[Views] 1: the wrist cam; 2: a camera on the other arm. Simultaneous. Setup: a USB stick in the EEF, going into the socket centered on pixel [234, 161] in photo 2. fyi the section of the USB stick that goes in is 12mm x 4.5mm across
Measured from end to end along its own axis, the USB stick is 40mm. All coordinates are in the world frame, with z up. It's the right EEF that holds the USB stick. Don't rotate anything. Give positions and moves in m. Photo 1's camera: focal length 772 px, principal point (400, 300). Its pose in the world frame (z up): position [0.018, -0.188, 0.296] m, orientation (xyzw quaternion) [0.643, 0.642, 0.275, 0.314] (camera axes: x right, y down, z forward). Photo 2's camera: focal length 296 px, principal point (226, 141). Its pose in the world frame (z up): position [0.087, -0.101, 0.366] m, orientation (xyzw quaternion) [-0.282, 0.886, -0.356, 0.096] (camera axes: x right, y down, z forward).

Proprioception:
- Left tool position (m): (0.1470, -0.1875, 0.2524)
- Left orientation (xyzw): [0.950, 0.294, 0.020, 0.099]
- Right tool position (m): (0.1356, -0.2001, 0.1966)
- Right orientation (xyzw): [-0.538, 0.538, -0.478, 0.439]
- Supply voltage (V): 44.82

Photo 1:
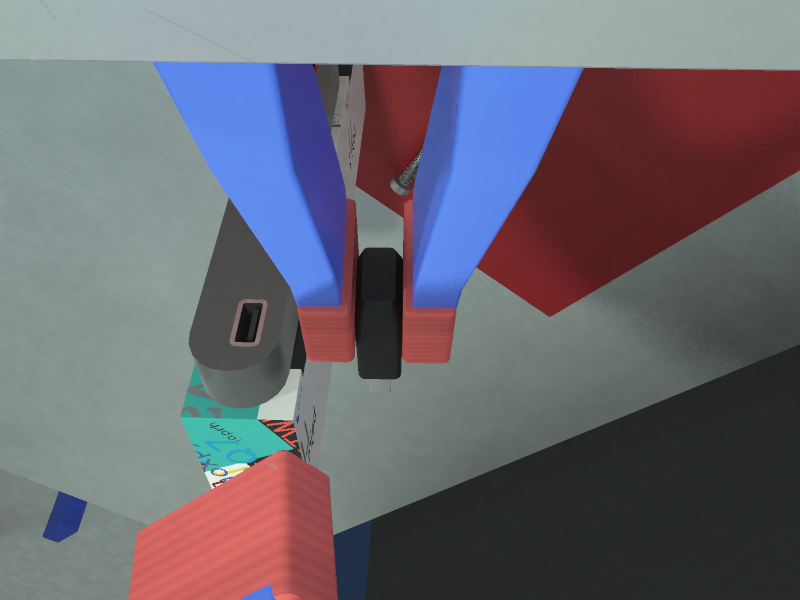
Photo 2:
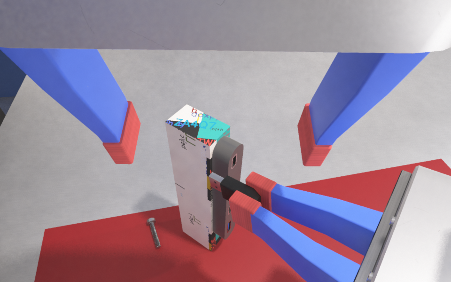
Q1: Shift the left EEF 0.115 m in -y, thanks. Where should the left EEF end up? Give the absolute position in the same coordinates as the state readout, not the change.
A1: (0.1470, -0.3025, 0.2524)

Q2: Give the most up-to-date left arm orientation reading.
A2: [0.950, 0.294, 0.020, 0.099]
